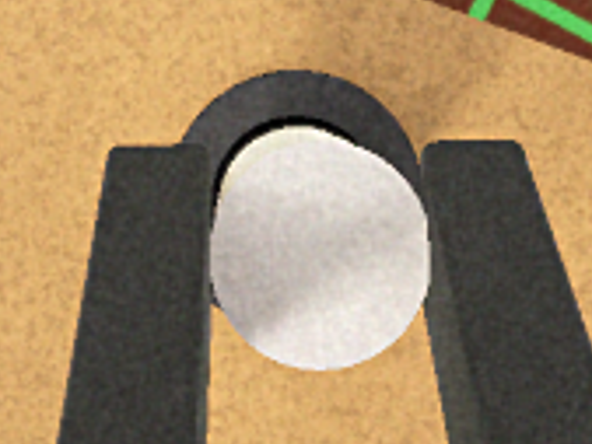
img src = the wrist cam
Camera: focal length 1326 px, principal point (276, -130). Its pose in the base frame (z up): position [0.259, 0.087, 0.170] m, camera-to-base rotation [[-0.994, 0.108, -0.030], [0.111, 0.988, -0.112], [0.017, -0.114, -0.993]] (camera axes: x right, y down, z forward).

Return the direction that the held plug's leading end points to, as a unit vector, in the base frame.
[0.04, -0.01, -1.00]

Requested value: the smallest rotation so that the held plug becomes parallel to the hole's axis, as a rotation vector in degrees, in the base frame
[1, 2, 0]

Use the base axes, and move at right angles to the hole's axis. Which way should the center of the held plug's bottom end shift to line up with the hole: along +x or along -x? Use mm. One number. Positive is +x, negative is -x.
0.0

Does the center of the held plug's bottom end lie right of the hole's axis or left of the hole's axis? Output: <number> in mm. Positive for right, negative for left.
0.0

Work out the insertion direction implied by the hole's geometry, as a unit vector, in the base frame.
[0.00, 0.00, -1.00]

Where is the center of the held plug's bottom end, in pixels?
(298, 208)

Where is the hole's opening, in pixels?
(296, 201)

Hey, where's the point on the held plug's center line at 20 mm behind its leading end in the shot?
(316, 245)

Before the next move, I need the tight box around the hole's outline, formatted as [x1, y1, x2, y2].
[211, 115, 380, 288]

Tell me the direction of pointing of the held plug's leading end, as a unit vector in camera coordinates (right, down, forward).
[-0.06, 0.11, 0.99]

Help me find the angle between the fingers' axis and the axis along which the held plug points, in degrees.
27.3 deg

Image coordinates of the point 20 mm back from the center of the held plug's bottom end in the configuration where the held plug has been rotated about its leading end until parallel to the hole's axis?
(306, 243)

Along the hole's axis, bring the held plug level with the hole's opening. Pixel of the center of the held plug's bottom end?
(295, 198)
